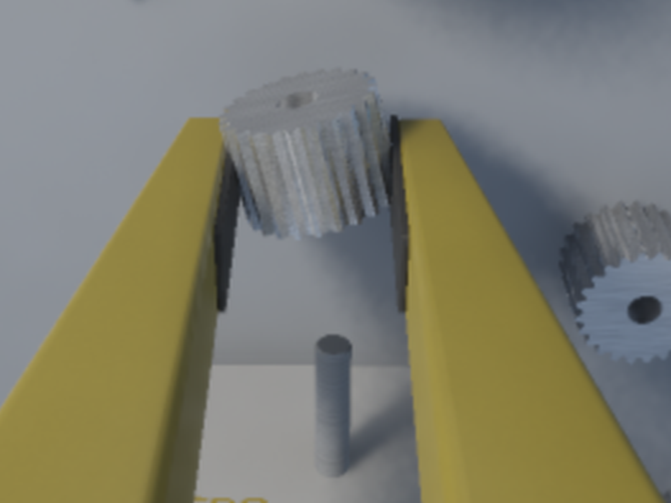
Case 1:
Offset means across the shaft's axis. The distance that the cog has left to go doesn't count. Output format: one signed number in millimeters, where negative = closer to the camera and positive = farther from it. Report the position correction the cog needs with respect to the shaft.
-1.4
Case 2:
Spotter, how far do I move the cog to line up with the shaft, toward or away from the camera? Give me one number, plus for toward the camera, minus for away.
+1.4 mm
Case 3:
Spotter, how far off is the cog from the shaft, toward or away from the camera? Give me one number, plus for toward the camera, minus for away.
-1.4 mm
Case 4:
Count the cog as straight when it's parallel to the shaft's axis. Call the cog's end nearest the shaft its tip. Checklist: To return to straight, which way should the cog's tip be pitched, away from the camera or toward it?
The tip should be pitched 6.1° away from the camera.
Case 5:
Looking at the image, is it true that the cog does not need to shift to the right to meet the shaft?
No
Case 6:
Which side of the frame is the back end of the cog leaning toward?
Left
